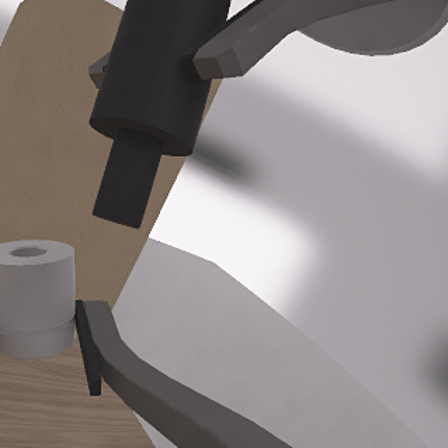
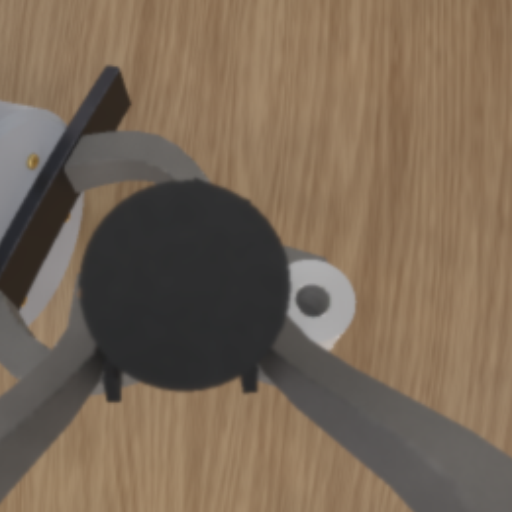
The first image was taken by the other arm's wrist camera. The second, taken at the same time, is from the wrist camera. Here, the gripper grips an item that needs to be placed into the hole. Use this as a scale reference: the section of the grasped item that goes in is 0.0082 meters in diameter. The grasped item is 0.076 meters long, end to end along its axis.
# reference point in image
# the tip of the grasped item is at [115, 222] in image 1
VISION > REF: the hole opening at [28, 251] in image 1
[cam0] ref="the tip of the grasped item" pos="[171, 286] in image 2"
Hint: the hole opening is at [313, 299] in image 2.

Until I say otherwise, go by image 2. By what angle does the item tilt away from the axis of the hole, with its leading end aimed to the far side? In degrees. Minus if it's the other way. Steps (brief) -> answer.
If it were straight, the item would be seen about 21° from end-on
It's seen about 1° from end-on
Its tail end leans 21 - 1 = 20° to the near side, so its leading end points to the far side
Answer: +20
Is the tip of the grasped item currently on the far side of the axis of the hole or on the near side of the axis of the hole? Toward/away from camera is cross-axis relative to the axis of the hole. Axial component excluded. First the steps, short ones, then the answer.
Image 2: leading end at [171, 286], hole at [313, 299]
Image 1: leading end at [115, 222], hole at [28, 251]
Let g be the gap along the axis, d the offset away from image 2's camera, and s the offset to the right in image 2
s ≈ -33.3 mm
In image 2 it looks -12.6 mm out along the axis: 0.39 g + 0.88 d + 0.26 s = -12.6
In image 1 it looks 4.2 mm out along the axis: 0.96 g - 0.03 d + 0.26 s = 4.2
Solving: g = 13.1 mm, d = -10.3 mm
Answer: near side
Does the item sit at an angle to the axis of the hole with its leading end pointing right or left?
left
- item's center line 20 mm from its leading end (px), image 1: [149, 108]
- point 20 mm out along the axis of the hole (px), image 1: [24, 166]
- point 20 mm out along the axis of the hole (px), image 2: [329, 269]
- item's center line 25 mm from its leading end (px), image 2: [174, 286]
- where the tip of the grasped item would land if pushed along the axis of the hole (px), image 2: [173, 305]
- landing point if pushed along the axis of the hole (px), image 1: [114, 297]
